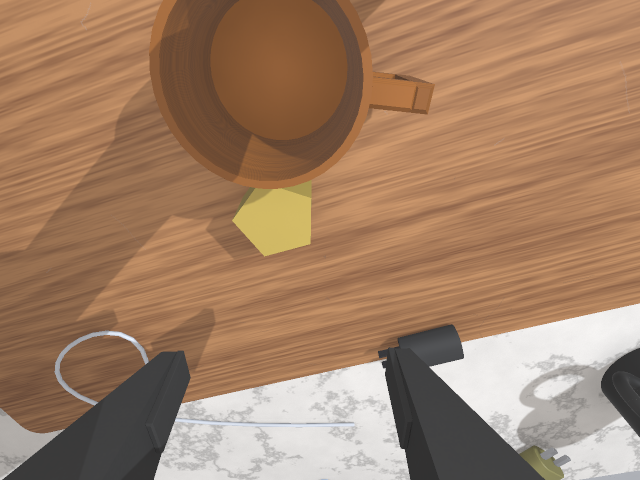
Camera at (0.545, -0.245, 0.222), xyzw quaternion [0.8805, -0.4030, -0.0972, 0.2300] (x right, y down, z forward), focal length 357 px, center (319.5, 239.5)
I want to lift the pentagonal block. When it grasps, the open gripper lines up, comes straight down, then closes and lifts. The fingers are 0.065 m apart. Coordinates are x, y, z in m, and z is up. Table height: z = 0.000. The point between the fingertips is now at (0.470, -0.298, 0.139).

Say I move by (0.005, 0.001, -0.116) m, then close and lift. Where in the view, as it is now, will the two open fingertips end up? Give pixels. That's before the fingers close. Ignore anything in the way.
(250, 208) and (357, 207)

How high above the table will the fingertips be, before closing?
0.022 m

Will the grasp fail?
Yes.

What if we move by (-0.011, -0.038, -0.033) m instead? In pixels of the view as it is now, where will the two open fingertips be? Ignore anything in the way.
(270, 357) and (412, 355)

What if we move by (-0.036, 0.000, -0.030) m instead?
(166, 353) and (314, 351)

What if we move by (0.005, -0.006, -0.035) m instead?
(232, 297) and (390, 295)

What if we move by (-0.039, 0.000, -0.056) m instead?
(181, 317) and (311, 316)
